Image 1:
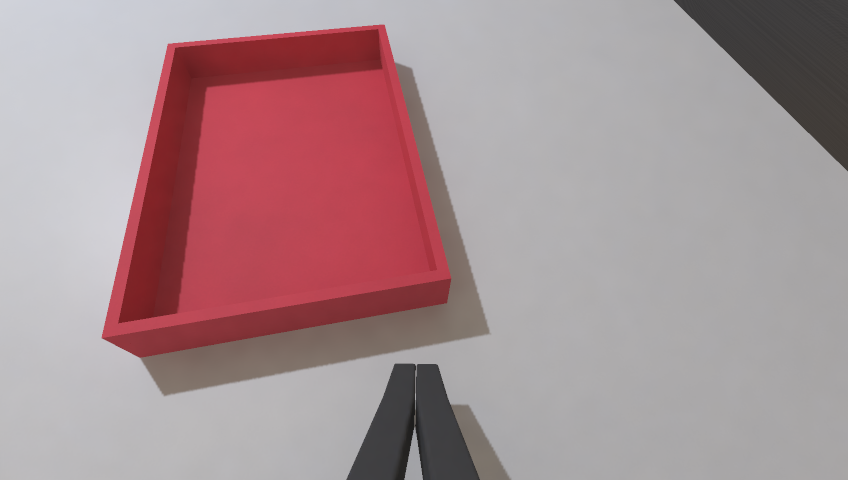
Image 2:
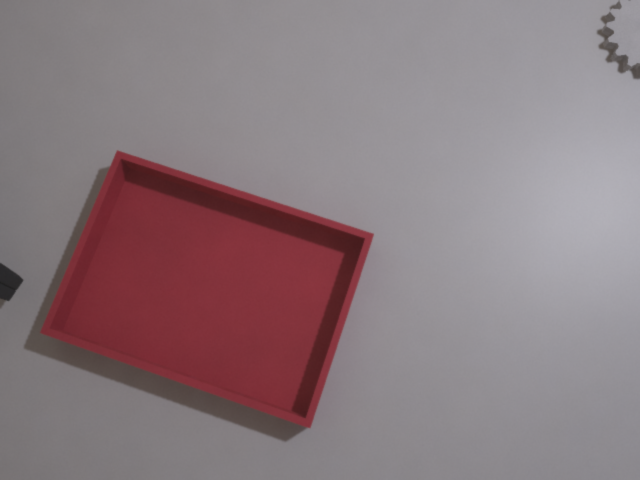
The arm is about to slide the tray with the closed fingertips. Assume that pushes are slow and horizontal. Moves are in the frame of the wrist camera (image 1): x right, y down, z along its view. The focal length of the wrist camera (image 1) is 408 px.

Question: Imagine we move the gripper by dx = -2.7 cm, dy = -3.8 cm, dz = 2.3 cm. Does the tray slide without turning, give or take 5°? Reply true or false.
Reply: true

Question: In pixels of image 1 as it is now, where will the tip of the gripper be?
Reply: [344, 256]
